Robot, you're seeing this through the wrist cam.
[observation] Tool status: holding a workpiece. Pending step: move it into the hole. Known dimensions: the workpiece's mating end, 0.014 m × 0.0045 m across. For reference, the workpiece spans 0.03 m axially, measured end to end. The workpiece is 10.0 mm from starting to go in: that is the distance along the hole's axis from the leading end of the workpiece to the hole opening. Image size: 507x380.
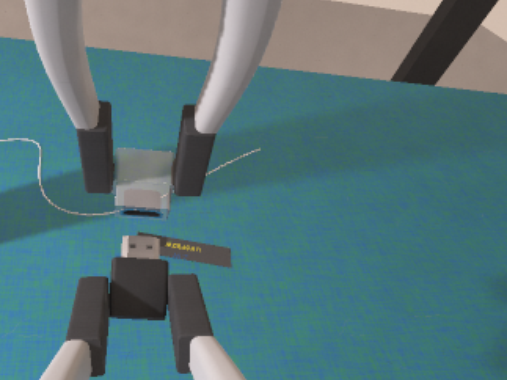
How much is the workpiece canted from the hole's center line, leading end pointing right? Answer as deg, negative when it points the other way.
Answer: 0.0
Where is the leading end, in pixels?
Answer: [141, 237]
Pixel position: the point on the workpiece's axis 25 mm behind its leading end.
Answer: [138, 303]
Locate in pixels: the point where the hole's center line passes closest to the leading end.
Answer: [140, 237]
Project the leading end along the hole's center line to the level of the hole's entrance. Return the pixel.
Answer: [142, 213]
